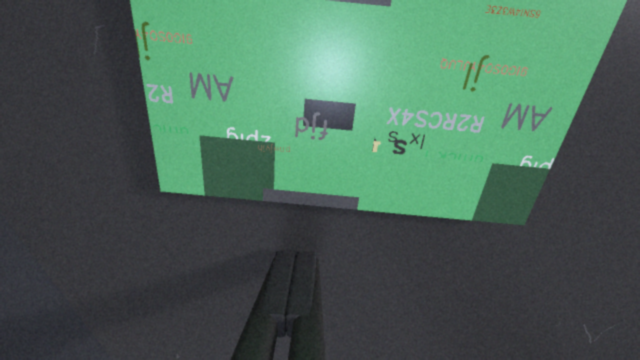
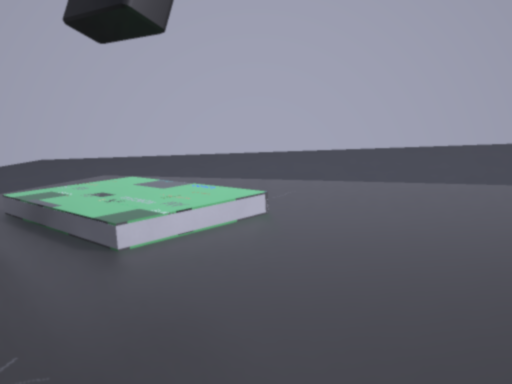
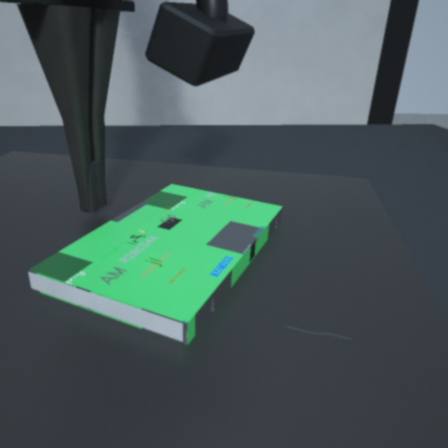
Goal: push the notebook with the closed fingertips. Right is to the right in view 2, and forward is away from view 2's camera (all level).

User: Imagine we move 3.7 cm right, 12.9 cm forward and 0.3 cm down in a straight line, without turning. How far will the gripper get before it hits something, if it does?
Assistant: About 2.8 cm
